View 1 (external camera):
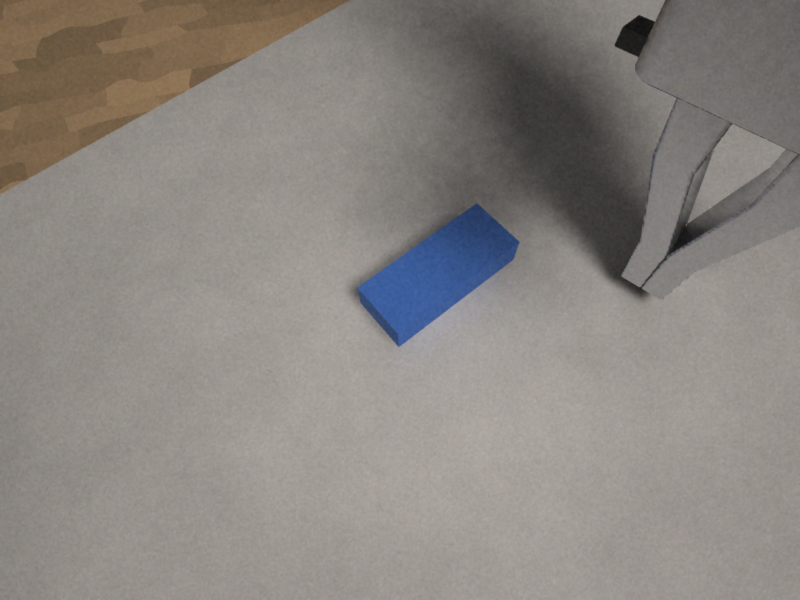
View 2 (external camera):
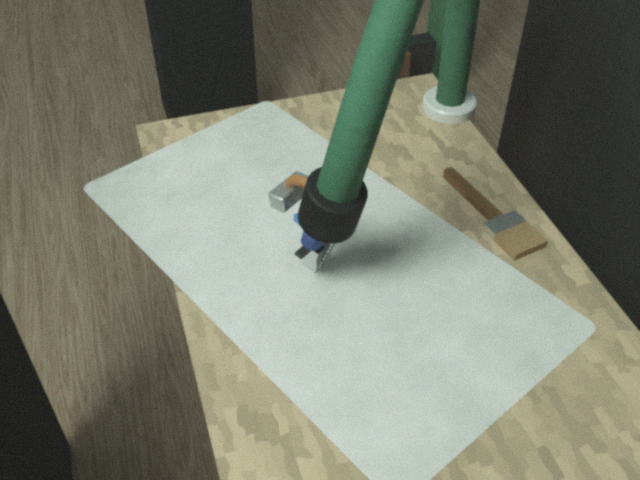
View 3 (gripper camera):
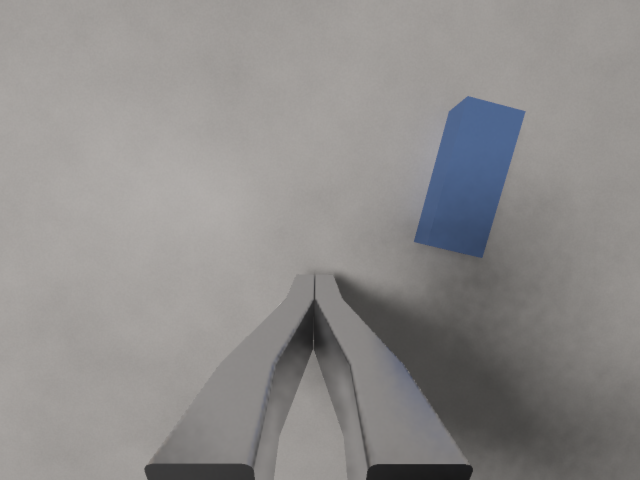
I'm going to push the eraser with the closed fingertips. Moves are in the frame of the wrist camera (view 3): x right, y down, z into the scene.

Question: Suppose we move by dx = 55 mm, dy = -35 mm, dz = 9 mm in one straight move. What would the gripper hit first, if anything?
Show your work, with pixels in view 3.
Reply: Path of the gripper's tip: (314, 298) to (433, 216)
Height above the table: 4 mm to -7 mm
After 9 mm, a finger hits the table at (346, 309).
Answer: The table

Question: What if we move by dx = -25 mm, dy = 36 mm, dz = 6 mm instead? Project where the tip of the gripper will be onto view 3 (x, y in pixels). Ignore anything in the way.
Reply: (257, 376)
